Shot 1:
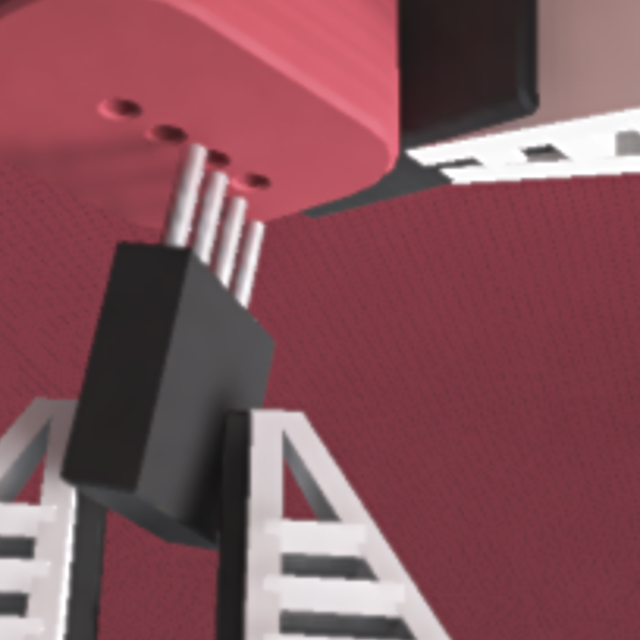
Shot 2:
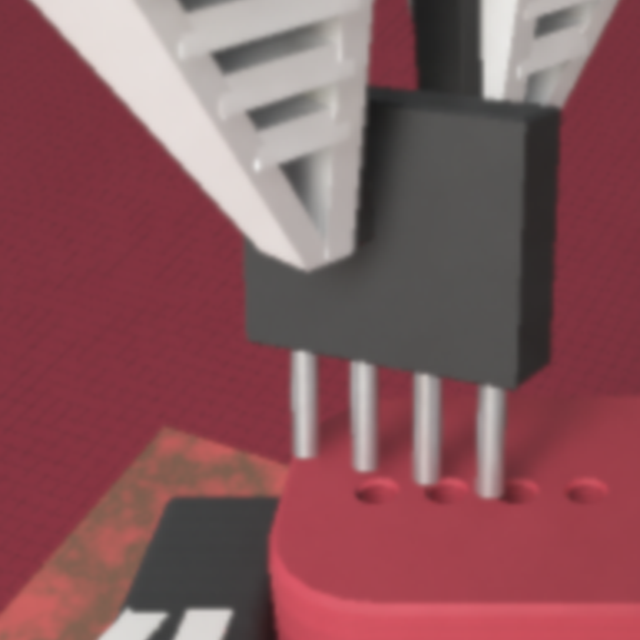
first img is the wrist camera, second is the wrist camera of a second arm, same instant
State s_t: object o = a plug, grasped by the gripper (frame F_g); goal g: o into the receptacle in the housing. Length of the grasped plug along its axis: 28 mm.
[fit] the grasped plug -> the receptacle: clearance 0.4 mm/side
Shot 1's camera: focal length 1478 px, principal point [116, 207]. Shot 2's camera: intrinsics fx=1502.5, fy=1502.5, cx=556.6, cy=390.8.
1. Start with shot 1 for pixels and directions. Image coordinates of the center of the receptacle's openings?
[188, 147]
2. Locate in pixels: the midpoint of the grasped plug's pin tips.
[225, 188]
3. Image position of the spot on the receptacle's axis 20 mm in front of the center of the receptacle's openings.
[174, 389]
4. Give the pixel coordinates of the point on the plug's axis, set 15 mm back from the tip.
[186, 362]
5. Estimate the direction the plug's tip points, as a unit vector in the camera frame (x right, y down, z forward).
[0.23, -0.92, 0.33]
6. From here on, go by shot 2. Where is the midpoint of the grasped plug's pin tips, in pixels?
[396, 472]
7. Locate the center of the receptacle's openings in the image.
[481, 491]
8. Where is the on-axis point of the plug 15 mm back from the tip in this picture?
[397, 275]
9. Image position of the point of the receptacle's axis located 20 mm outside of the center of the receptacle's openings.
[473, 240]
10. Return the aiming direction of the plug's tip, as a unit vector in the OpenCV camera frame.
[-0.04, 0.94, 0.34]
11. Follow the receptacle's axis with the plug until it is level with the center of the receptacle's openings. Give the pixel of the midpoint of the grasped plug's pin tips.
[397, 478]
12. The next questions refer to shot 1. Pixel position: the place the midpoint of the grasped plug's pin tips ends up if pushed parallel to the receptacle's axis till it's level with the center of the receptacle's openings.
[225, 182]
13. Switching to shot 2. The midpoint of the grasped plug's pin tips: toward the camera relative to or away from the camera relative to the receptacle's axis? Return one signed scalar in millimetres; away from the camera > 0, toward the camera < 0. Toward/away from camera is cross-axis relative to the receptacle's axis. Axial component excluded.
2.2
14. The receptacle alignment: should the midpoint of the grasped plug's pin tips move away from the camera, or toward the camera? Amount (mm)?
Toward, 2.2 mm
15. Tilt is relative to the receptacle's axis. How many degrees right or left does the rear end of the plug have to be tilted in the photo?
3.3° left.
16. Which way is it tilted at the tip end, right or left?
left
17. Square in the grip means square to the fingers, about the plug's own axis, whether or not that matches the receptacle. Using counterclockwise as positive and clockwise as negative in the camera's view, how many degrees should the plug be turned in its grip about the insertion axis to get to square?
-19.3°
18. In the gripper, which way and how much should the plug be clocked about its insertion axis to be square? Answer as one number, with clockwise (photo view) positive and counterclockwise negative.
19.3°
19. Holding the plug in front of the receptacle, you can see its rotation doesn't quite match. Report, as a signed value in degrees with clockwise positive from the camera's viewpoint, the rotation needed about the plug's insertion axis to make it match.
-22.9 degrees
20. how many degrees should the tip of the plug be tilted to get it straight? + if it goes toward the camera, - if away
-10.0°
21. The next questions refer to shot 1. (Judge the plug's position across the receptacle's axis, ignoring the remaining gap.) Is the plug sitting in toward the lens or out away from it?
out
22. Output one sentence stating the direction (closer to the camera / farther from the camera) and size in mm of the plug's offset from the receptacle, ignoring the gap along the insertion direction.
The plug is 5.7 mm farther from the camera.
